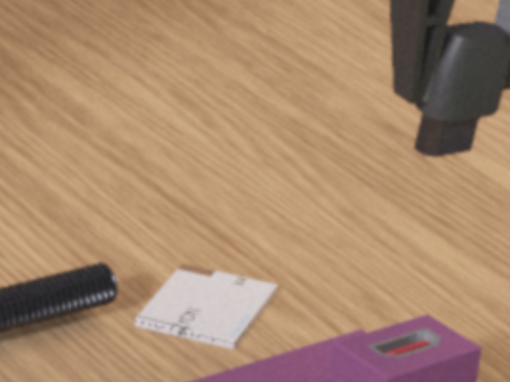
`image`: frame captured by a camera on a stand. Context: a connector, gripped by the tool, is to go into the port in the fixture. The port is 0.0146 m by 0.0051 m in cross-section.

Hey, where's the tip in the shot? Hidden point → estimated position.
(445, 150)

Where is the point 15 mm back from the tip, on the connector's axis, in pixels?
(462, 82)

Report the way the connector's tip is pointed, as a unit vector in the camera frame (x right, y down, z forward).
[-0.21, 0.90, 0.39]

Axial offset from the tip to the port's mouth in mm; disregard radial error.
43.7 mm

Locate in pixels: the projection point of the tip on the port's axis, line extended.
(434, 150)

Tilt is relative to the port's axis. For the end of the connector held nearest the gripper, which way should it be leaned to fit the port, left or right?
left
